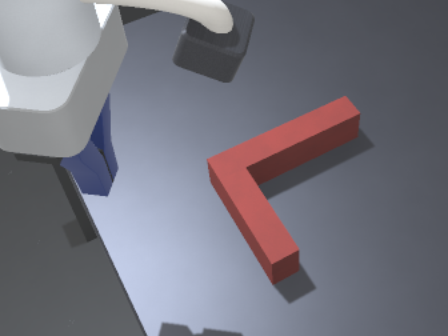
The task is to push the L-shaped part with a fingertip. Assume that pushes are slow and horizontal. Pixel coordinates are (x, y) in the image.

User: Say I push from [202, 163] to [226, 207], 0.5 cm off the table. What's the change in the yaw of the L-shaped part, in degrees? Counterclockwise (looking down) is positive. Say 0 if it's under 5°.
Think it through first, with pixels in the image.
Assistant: In the image, it goes mostly down.
The center of mass is at [276, 175]. Projected to the push's height, it's at [276, 183].
The push's line passes left of the center of mass.
Pushing down, left of the center of mass, turns it counterclockwise.
Answer: 22
